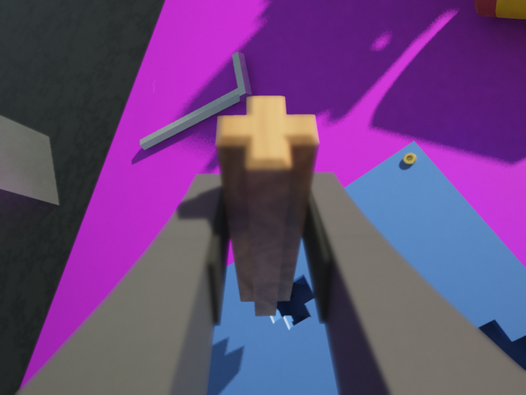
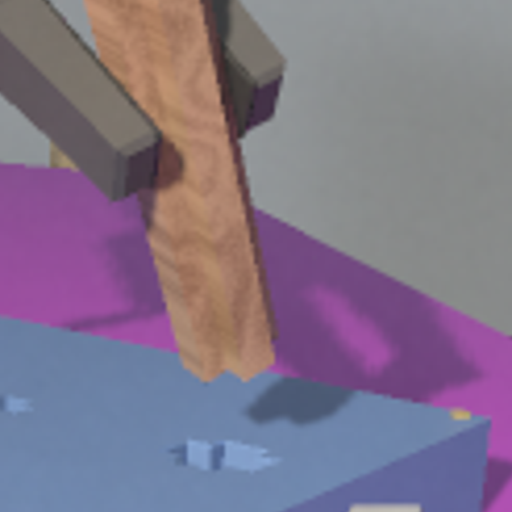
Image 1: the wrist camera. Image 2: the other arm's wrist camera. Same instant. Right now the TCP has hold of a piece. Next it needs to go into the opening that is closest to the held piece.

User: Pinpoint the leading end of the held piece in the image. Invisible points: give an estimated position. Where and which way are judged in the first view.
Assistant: [264, 292]
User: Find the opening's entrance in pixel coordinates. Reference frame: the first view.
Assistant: [288, 298]
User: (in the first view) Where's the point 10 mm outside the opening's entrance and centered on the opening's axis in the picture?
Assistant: [277, 297]
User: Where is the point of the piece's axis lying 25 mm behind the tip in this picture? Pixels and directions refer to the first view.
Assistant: [265, 263]
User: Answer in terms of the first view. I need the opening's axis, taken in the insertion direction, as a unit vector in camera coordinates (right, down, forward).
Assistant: [0.47, 0.29, 0.84]
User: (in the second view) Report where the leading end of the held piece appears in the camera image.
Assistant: [232, 356]
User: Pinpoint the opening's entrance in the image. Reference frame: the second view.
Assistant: [218, 455]
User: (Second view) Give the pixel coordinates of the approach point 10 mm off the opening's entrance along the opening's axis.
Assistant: [222, 403]
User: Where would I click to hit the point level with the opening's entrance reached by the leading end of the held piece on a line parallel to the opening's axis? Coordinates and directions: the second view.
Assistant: [225, 456]
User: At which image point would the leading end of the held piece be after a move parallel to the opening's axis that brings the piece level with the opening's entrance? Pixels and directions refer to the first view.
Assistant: [286, 295]
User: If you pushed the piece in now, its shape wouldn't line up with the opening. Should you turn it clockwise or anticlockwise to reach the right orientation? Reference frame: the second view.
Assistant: Turn it anticlockwise.
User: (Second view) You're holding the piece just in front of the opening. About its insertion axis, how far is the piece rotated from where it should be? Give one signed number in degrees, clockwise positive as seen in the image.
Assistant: +22°
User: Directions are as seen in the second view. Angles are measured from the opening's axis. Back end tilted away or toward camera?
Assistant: toward
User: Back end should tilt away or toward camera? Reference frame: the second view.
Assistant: away
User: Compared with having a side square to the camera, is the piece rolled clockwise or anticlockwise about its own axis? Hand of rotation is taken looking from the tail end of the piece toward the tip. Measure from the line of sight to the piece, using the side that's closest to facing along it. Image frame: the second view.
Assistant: anticlockwise
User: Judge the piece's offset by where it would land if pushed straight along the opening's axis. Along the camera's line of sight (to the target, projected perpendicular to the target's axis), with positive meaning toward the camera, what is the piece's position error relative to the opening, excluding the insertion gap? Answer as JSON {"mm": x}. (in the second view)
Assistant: {"mm": 1}
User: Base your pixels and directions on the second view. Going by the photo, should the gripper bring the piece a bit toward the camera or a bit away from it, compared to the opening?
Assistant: A bit away from the camera, 1 mm.
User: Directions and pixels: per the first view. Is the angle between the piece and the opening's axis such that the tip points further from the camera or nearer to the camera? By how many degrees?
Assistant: 26° further
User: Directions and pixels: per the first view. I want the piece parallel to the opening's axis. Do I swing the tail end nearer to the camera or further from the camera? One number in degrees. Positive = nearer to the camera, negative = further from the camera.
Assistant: -26
